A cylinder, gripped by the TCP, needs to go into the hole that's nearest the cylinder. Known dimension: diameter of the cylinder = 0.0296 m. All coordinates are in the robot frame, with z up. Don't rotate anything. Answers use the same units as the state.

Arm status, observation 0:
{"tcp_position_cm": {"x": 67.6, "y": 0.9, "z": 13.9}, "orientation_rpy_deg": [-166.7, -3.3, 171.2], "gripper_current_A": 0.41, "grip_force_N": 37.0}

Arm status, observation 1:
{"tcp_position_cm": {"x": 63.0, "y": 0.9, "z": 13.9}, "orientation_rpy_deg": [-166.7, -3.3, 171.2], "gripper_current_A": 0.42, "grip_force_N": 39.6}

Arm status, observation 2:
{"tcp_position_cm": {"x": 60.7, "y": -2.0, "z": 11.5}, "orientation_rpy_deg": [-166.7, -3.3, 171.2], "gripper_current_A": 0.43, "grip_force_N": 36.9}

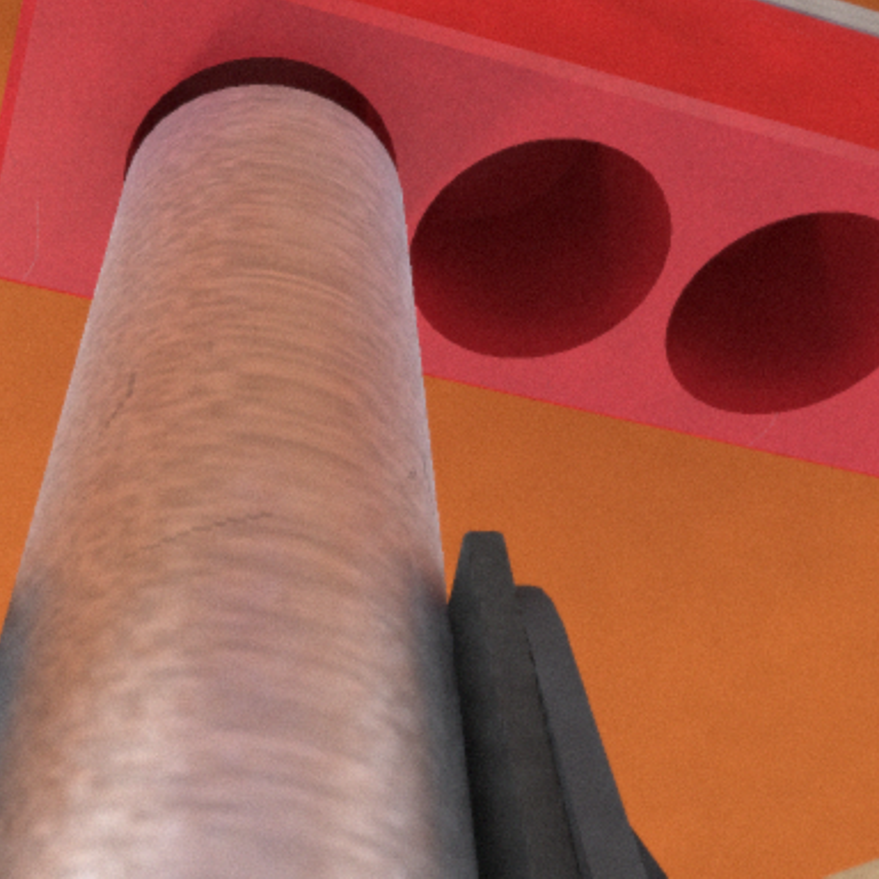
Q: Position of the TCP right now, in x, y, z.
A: {"x": 60.7, "y": -2.0, "z": 11.5}
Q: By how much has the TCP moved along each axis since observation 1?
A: {"x": -2.3, "y": -2.9, "z": -2.4}
